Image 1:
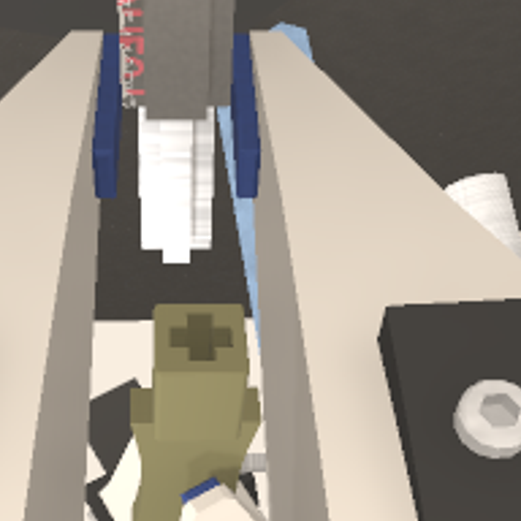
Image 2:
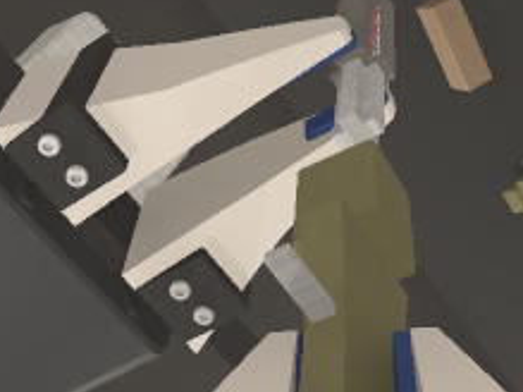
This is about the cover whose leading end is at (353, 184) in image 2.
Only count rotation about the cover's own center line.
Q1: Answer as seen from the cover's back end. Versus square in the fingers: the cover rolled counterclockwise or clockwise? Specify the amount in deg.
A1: counterclockwise, 27°
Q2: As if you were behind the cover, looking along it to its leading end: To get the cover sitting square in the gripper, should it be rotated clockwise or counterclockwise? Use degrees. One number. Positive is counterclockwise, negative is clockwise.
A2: -27
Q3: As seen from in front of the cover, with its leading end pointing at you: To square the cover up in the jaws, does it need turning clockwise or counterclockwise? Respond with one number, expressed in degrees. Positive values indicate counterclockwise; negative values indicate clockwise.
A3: 27
